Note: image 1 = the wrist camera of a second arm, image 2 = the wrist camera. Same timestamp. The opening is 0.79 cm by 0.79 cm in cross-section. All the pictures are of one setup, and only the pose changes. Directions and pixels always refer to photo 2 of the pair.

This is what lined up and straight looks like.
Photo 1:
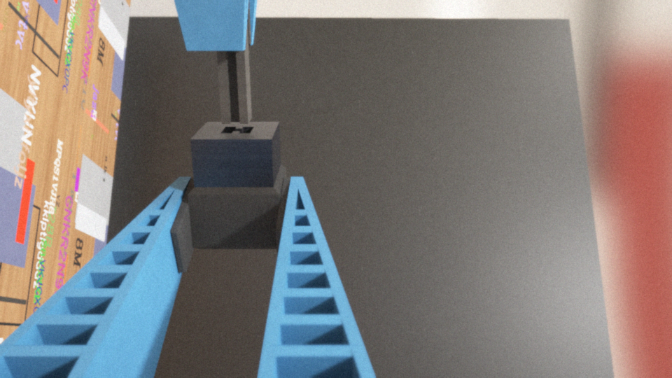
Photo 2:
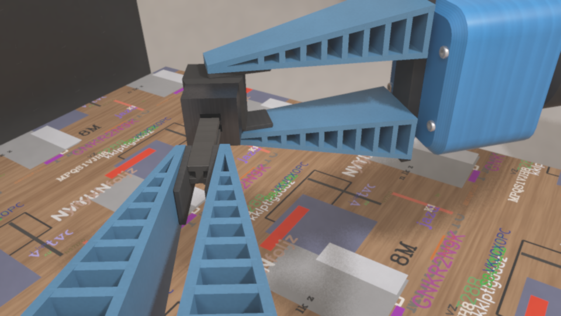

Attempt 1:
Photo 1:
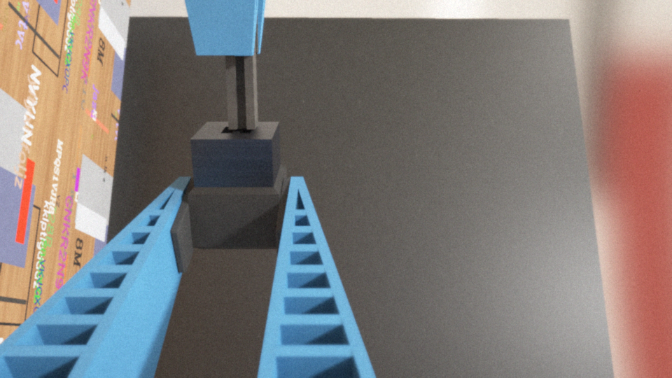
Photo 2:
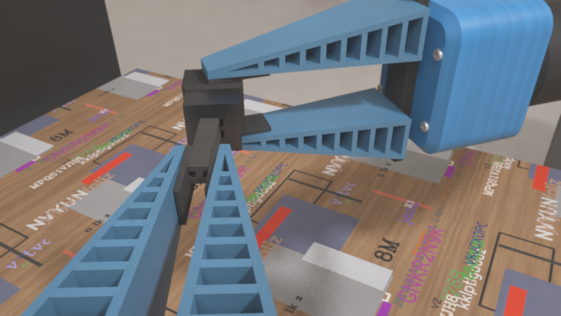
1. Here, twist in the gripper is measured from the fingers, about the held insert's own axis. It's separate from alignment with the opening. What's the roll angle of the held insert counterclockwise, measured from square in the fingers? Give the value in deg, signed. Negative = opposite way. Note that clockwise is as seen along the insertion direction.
0
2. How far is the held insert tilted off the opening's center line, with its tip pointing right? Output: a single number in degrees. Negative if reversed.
4
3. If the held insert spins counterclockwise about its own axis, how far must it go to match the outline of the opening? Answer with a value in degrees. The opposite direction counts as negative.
-1

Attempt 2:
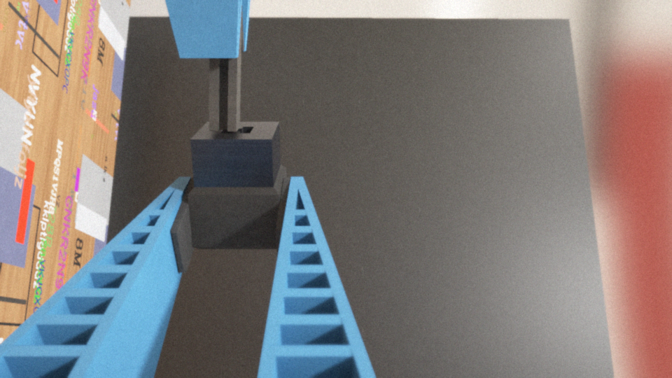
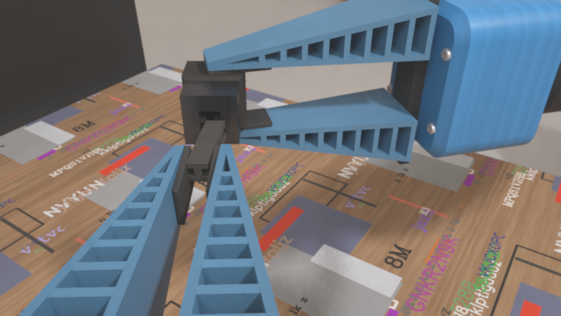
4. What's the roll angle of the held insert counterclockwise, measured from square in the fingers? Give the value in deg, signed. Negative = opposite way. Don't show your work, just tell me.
0
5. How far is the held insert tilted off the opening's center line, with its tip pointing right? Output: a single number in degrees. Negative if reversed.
5
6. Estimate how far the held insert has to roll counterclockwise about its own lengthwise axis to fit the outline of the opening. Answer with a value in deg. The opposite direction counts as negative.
-1
